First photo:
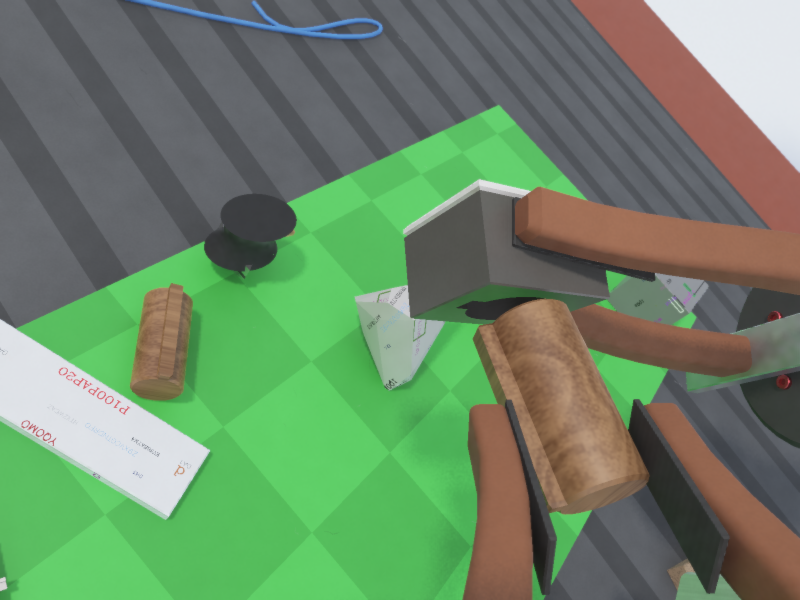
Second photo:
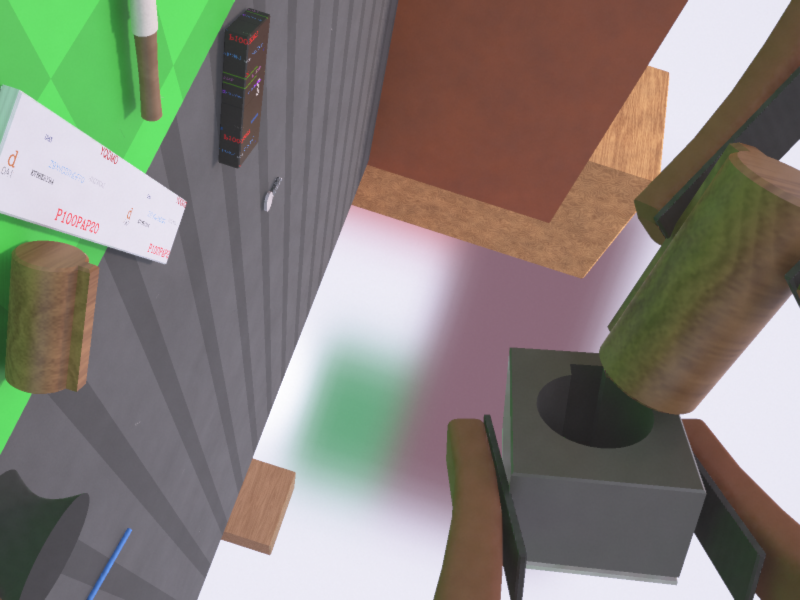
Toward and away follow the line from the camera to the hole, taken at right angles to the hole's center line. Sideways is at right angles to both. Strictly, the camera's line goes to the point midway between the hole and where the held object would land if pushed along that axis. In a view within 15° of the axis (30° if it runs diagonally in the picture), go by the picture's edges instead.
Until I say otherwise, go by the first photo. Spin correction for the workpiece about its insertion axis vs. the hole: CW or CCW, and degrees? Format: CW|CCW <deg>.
CW 20
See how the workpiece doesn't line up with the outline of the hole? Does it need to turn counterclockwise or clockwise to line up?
clockwise
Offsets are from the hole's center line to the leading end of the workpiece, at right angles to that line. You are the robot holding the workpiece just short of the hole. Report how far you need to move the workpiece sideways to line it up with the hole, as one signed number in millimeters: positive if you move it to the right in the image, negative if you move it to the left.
-3.8 mm
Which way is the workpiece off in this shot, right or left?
It's off to the right.
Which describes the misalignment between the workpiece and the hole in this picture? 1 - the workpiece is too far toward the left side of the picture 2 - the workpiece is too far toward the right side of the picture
2
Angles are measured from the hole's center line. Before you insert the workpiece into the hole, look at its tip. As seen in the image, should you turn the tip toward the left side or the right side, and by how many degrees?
The right side, 15 degrees
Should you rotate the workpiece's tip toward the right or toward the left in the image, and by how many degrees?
Toward the right, 15°
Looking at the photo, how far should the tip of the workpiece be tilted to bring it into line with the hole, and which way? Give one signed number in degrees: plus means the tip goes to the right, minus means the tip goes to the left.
15°
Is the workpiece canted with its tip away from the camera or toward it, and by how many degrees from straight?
Tip away from the camera, 14°
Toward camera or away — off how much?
9.1 mm toward the camera.
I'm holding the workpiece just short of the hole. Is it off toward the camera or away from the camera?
It's off toward the camera.
